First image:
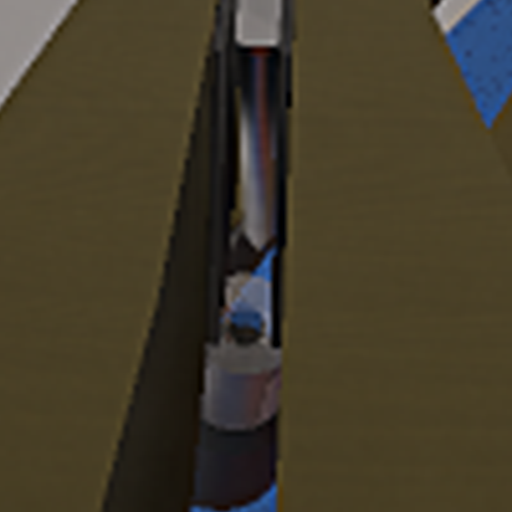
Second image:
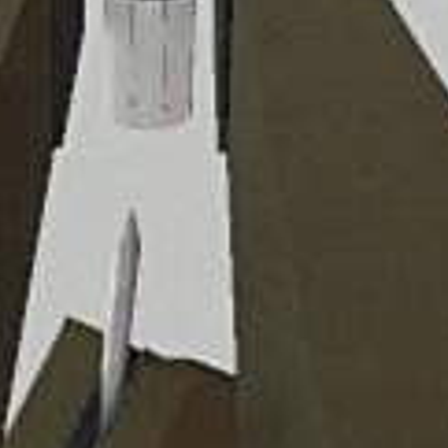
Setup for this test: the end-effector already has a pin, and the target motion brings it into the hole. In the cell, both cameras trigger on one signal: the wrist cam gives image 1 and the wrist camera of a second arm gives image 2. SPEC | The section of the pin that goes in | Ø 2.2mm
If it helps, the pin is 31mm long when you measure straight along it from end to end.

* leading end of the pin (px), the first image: (259, 247)
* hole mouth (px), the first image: (246, 324)
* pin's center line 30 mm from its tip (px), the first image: (259, 17)
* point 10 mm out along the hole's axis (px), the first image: (258, 266)
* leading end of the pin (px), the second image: (132, 208)
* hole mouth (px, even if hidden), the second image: (146, 111)
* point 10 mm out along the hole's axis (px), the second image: (144, 216)
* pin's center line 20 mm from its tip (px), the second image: (111, 395)
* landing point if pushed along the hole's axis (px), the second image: (133, 120)
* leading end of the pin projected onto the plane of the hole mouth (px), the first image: (248, 295)

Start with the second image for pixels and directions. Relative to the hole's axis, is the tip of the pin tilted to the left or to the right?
right

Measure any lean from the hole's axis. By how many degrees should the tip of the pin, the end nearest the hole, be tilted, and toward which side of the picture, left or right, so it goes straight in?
4° to the left

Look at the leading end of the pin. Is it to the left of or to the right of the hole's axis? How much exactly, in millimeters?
left, 1.1 mm

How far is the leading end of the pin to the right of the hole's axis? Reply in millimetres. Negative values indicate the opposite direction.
-1.1

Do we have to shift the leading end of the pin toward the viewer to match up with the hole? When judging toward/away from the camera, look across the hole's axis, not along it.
no

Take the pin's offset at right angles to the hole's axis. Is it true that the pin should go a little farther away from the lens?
Yes
